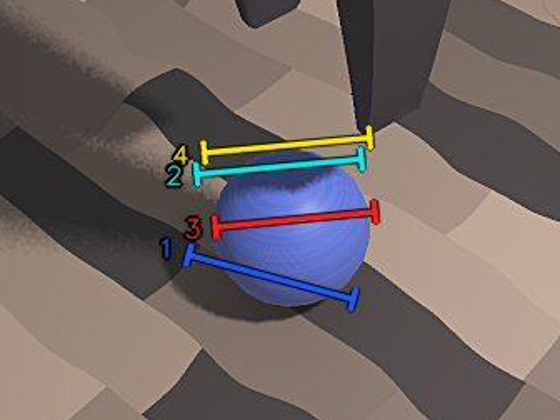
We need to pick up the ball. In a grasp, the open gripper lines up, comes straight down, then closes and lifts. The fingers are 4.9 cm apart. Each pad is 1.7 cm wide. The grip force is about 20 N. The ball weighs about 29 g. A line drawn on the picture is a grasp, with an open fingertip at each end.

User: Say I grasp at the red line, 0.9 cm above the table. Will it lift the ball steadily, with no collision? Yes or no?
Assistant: Yes
